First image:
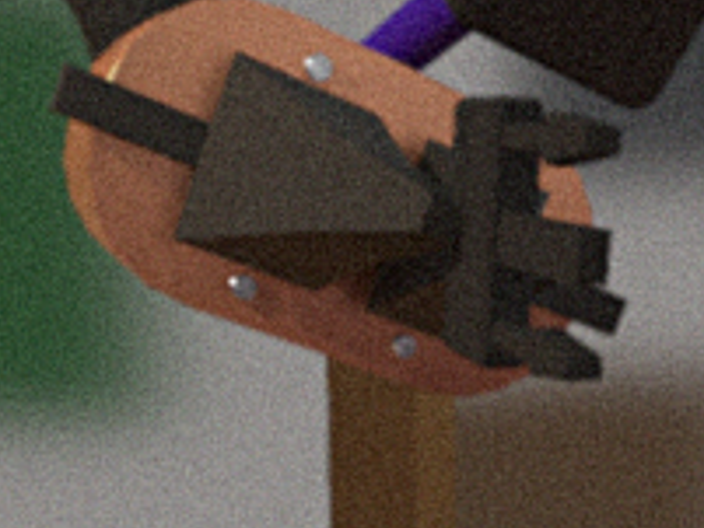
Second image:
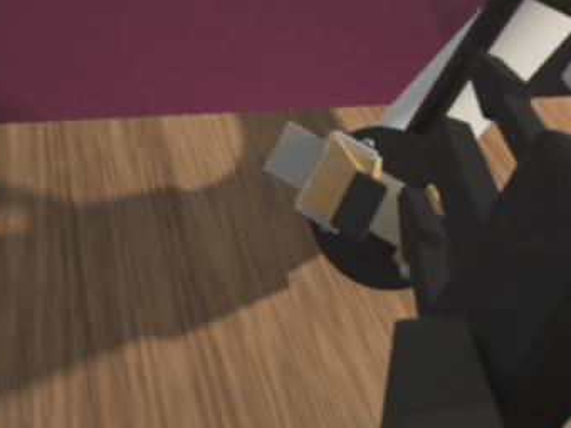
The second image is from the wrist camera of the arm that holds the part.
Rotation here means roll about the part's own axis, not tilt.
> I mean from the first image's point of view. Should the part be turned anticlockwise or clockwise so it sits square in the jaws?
Clockwise
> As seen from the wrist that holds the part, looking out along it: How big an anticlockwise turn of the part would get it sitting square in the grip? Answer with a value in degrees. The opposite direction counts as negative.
20
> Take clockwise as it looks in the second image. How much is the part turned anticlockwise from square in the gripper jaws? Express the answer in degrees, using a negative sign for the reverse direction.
-20
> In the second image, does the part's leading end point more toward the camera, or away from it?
Away
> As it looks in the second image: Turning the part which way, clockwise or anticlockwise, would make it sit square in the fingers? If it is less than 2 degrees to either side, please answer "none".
Anticlockwise
